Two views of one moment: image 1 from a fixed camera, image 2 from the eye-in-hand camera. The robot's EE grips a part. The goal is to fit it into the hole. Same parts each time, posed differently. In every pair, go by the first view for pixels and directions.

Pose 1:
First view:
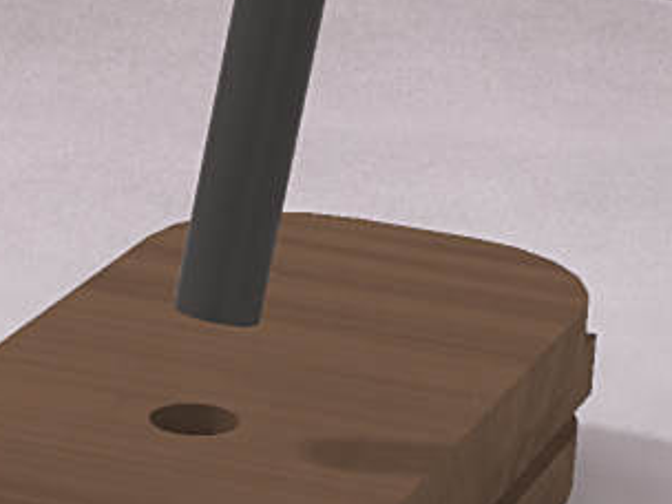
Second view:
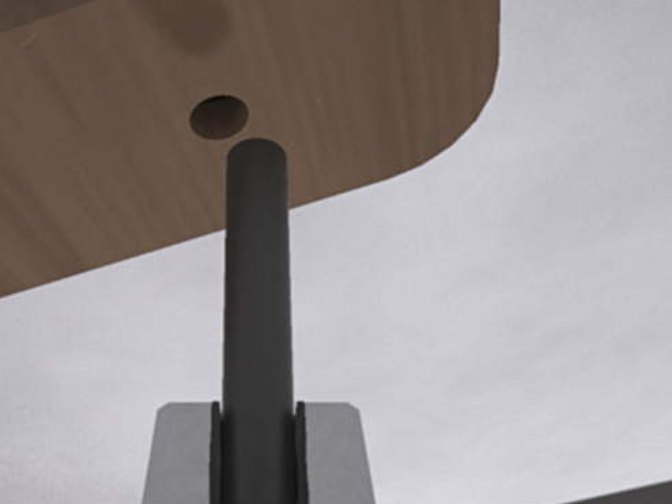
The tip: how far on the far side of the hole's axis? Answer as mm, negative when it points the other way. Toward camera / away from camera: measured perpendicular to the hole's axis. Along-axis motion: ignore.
-4.9

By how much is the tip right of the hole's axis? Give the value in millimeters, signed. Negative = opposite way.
1.5

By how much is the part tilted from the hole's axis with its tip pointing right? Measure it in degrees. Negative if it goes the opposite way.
-8

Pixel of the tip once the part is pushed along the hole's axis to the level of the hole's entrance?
(209, 438)

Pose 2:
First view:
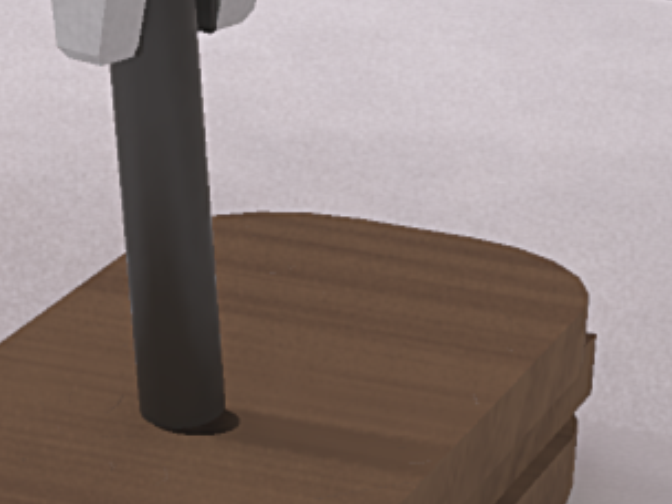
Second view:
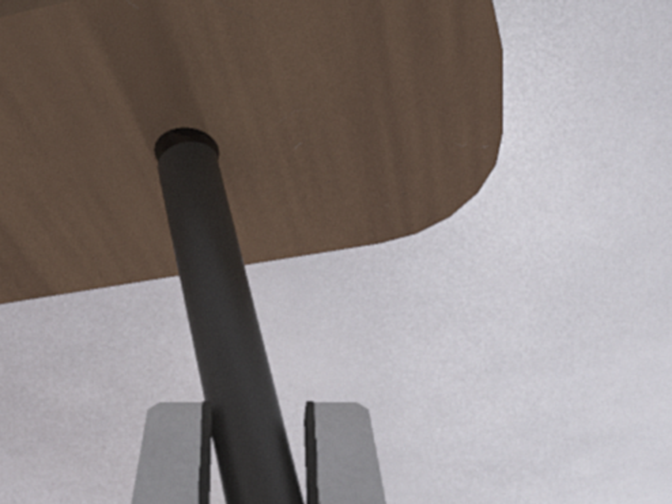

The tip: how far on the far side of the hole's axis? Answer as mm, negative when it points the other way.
0.7

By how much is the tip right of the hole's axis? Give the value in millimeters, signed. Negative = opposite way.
-1.2

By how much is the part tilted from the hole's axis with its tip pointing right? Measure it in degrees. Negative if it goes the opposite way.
6

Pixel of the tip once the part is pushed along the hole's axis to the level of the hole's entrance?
(182, 416)

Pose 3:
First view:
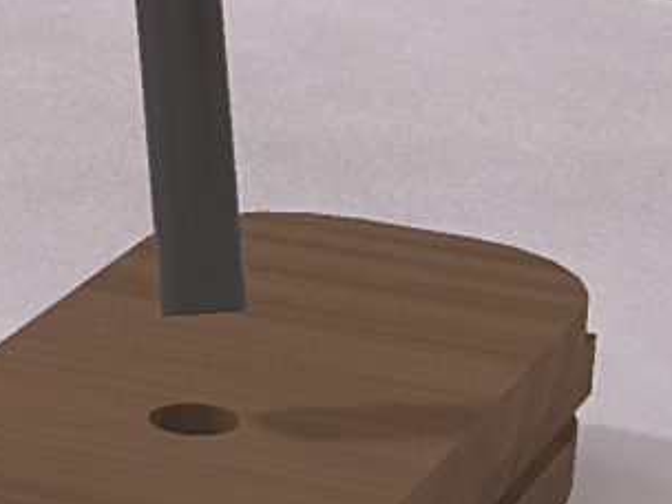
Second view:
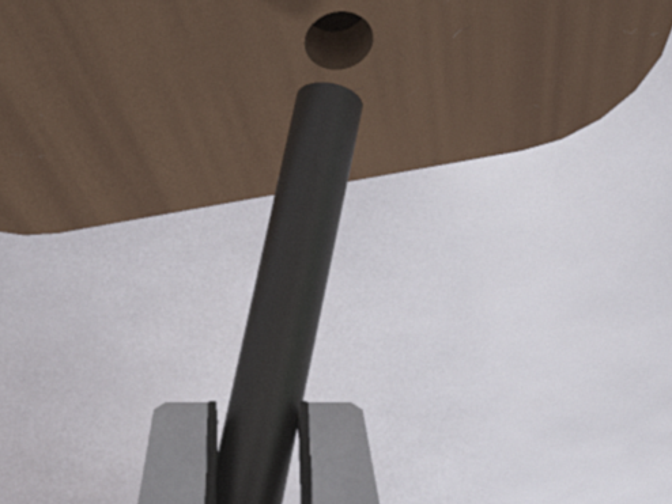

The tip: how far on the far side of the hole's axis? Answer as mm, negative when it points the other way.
1.7

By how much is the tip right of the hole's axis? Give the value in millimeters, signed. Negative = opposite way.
0.4

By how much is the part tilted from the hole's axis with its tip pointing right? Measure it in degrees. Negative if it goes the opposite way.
8

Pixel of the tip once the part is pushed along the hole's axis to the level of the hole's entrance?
(198, 413)

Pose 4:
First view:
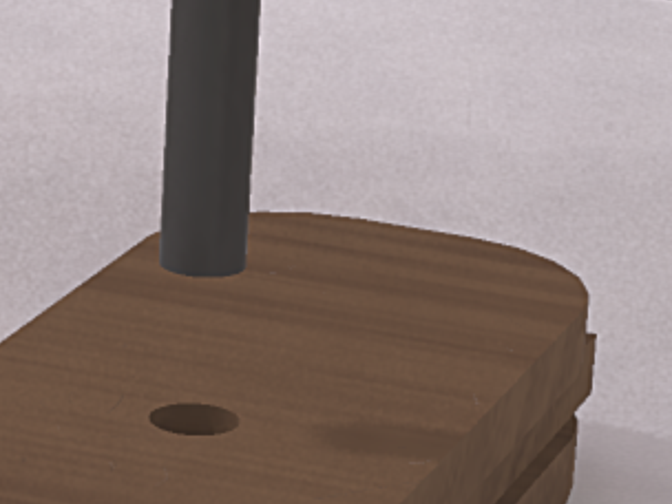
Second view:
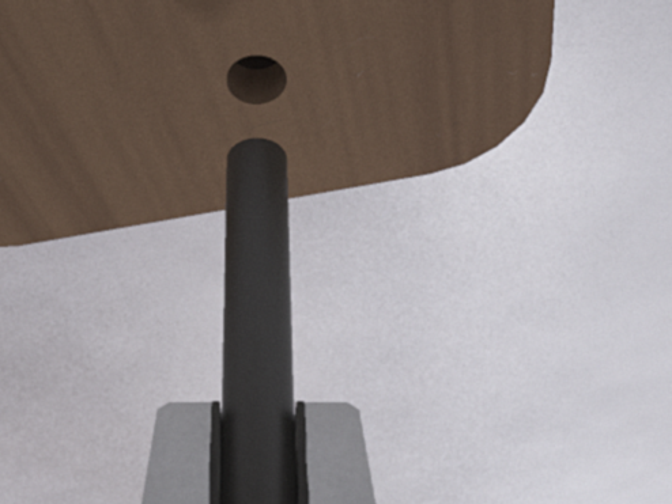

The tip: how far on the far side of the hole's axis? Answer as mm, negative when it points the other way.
0.0

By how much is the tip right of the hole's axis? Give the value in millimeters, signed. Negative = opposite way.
0.0

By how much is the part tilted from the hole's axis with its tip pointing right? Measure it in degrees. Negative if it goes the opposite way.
0

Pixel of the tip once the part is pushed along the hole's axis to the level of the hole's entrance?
(194, 419)

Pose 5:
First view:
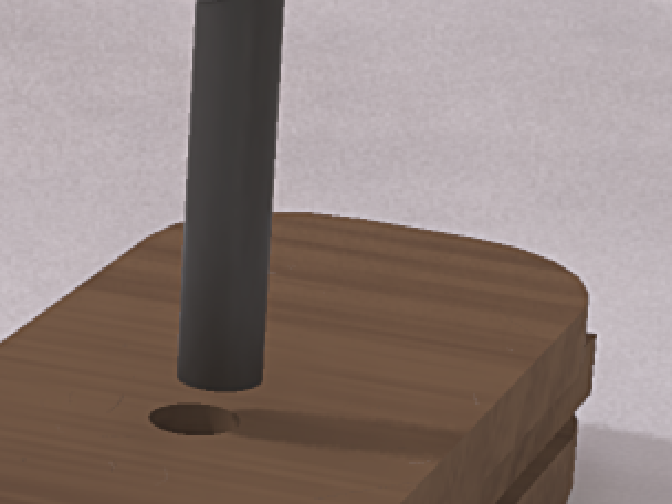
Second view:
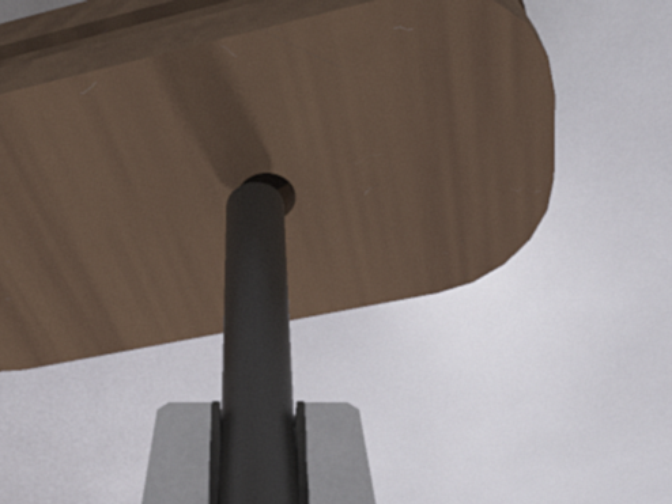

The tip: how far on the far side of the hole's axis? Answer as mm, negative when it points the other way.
0.5

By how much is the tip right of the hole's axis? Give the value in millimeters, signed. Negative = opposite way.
2.2

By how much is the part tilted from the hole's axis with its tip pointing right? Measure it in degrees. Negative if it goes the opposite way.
0

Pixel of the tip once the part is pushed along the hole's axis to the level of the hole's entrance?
(217, 418)

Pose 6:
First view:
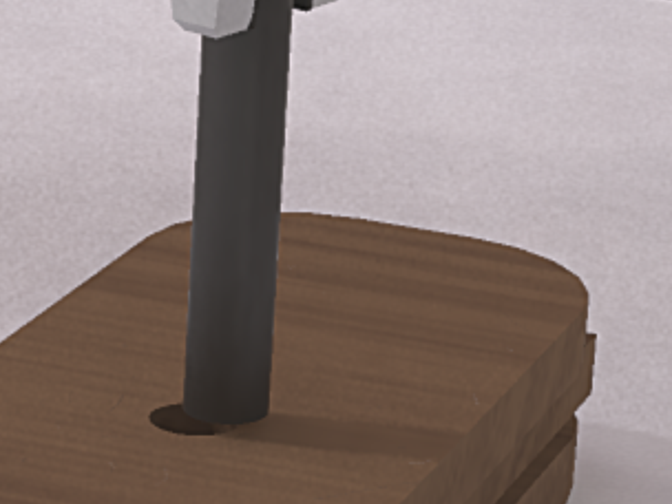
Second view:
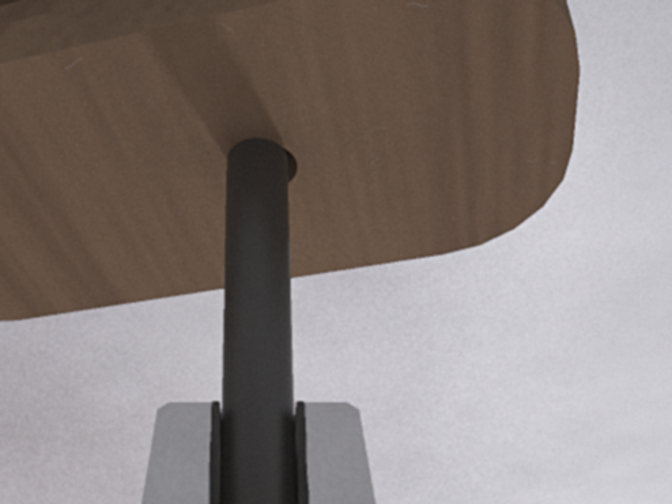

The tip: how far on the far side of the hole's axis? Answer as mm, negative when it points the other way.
-0.5

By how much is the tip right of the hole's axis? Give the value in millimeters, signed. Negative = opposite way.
2.9

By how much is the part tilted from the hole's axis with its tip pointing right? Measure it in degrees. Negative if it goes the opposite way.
0

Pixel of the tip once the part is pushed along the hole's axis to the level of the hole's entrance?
(225, 422)
